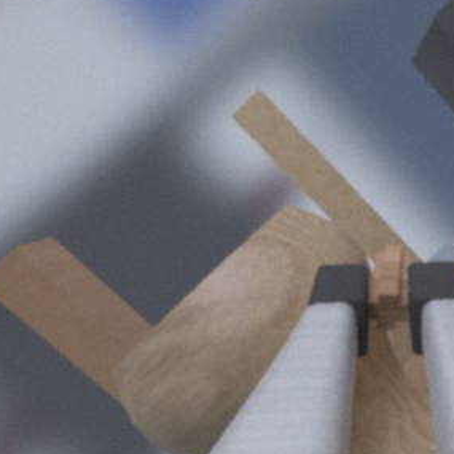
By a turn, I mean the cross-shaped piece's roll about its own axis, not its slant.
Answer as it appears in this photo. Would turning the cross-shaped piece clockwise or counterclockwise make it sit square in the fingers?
counterclockwise
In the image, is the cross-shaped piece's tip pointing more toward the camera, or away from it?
away
